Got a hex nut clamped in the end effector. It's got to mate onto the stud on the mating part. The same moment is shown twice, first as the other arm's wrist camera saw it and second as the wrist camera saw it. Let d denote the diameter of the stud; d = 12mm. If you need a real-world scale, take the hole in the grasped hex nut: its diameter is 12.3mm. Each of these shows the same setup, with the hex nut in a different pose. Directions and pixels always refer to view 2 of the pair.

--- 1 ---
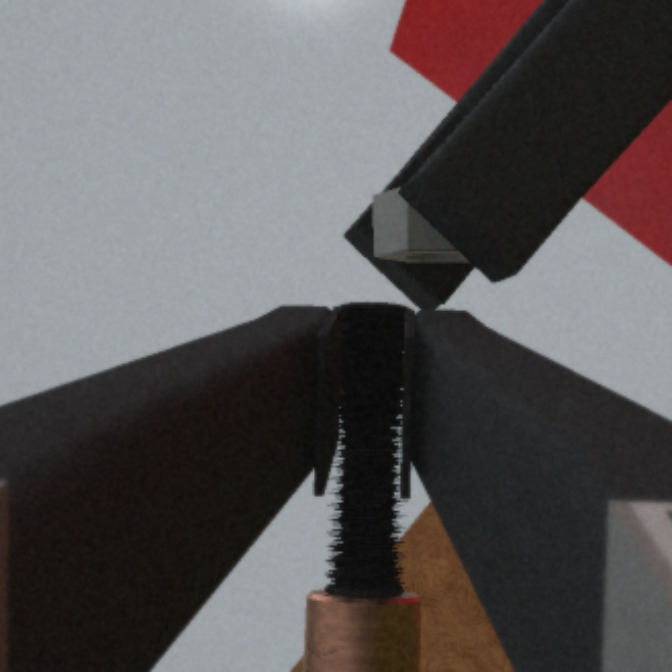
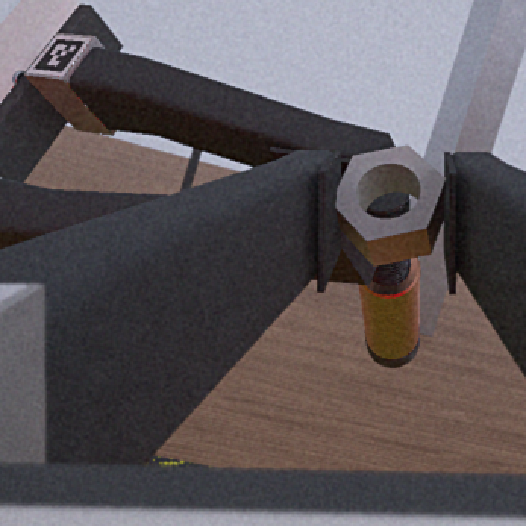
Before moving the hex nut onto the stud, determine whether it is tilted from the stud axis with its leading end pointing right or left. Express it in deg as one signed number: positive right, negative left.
+5

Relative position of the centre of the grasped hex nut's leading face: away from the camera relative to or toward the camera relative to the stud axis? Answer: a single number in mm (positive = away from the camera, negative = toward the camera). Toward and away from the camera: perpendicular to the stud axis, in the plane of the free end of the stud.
-12.2

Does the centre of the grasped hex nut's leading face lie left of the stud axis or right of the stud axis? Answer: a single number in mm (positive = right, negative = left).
+2.0

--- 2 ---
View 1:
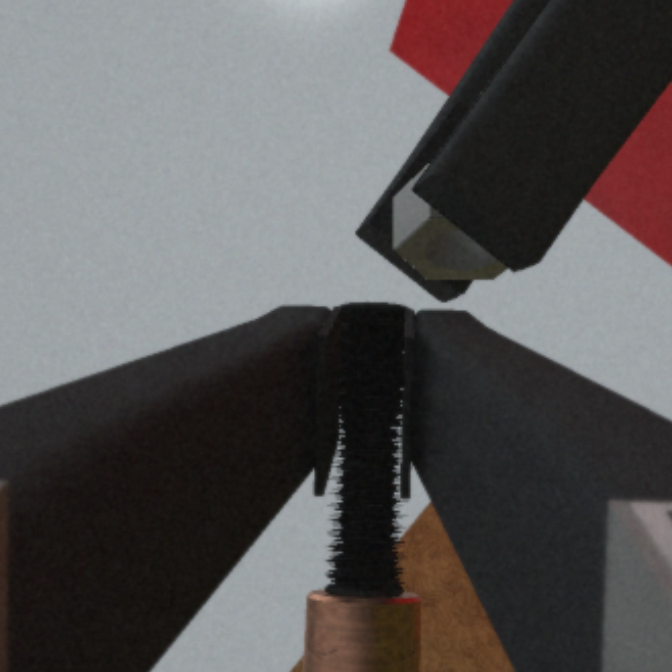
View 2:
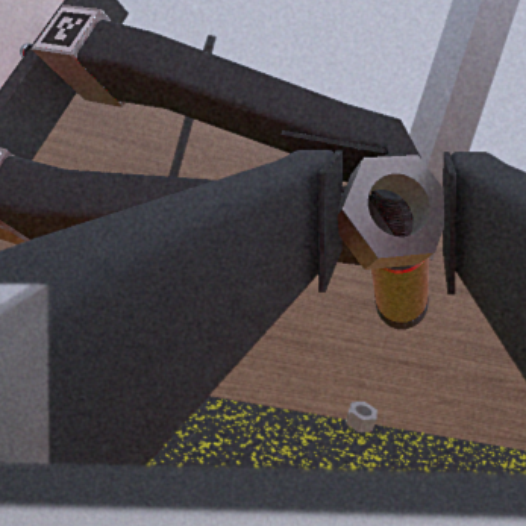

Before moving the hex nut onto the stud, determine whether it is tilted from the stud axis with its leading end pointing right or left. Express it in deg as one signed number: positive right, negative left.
-18

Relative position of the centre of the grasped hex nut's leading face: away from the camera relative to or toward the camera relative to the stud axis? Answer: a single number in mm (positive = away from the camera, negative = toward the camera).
-13.6

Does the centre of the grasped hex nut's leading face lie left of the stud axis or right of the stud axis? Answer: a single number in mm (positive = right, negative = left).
-3.0

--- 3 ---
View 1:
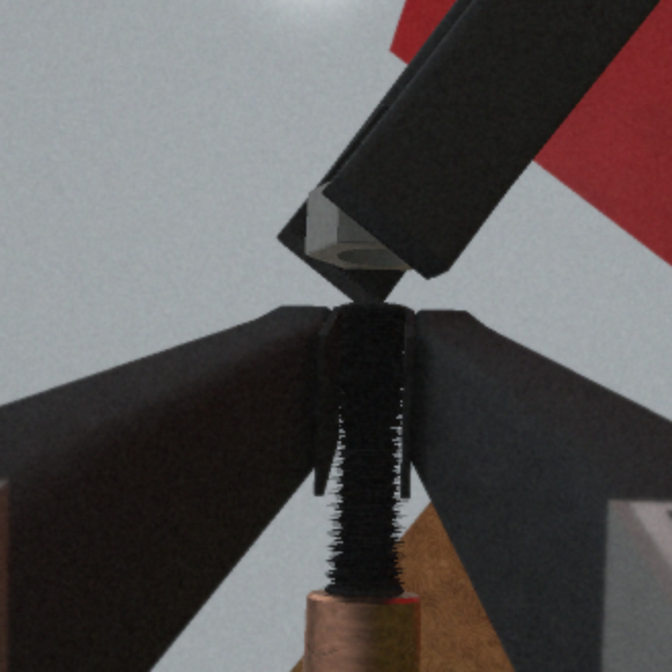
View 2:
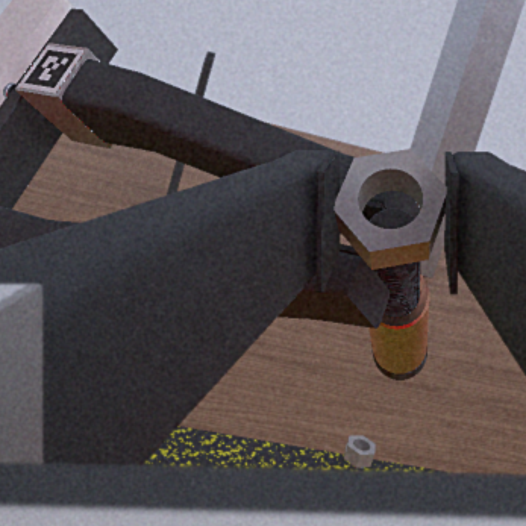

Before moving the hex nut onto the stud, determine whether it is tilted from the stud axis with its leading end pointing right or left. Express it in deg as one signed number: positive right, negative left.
0

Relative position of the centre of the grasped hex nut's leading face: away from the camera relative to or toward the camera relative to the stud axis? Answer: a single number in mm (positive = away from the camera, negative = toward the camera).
0.0

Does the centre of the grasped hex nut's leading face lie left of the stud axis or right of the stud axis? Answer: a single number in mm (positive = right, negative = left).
0.0

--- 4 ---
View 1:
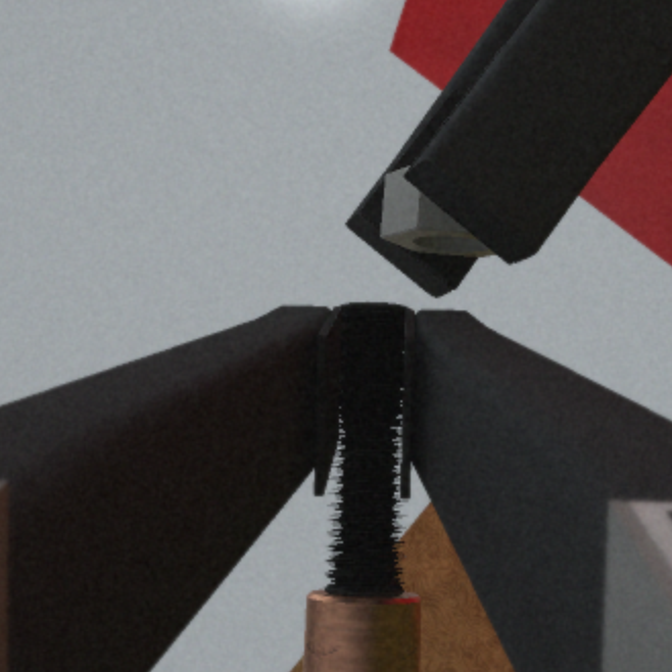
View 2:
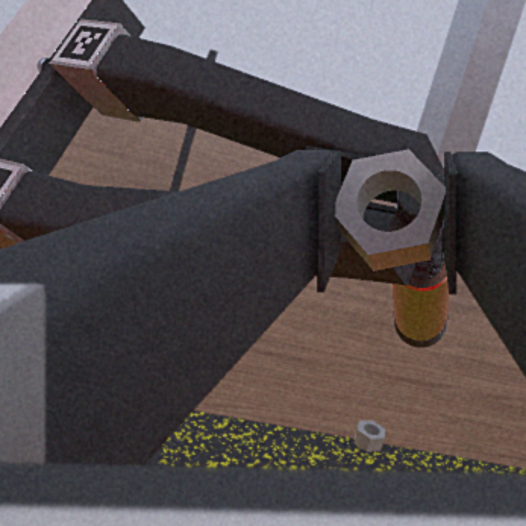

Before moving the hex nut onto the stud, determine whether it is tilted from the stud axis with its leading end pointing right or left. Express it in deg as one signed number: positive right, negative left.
+3

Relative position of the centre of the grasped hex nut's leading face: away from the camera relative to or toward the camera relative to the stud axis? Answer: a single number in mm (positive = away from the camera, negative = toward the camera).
-10.1

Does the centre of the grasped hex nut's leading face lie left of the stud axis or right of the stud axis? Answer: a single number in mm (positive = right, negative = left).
-6.3

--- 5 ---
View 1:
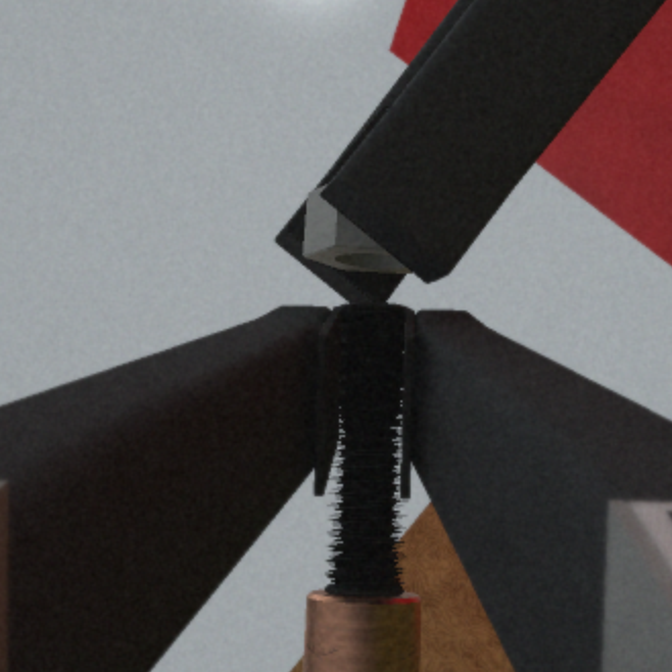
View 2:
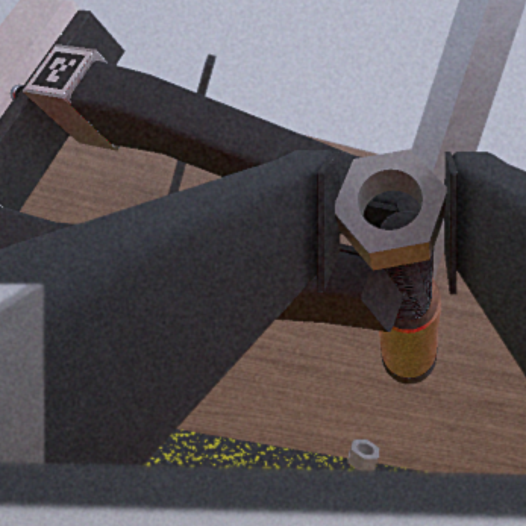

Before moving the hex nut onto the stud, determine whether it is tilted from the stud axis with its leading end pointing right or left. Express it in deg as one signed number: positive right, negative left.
+2

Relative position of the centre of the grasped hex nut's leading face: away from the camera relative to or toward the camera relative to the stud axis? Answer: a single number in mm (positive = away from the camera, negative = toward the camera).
+1.1

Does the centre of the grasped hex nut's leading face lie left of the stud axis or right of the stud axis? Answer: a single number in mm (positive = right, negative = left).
-2.6
